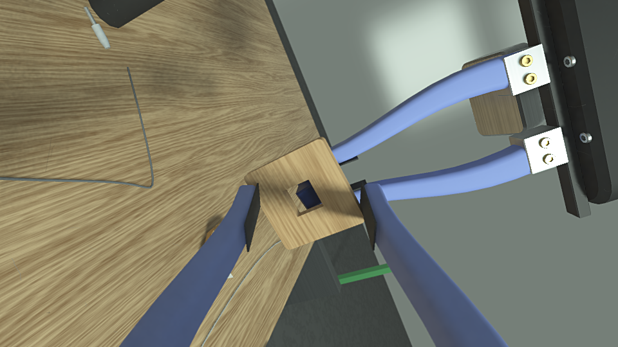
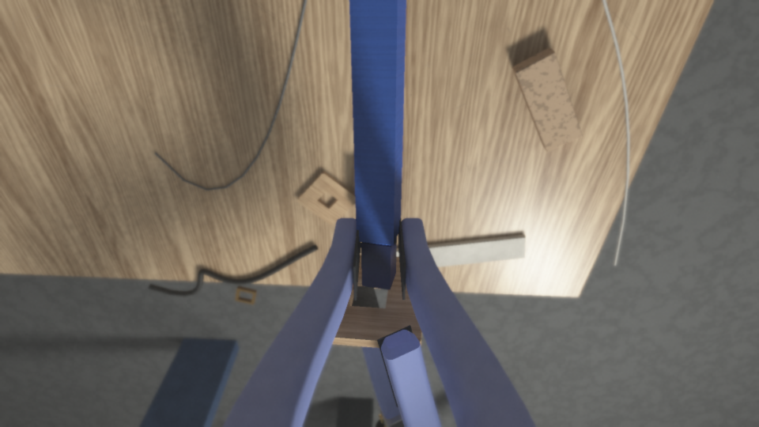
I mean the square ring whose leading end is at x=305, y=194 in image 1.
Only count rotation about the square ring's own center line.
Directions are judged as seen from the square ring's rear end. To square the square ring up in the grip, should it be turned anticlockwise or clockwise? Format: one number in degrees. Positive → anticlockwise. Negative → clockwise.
-29
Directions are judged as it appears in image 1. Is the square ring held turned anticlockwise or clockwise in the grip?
anticlockwise
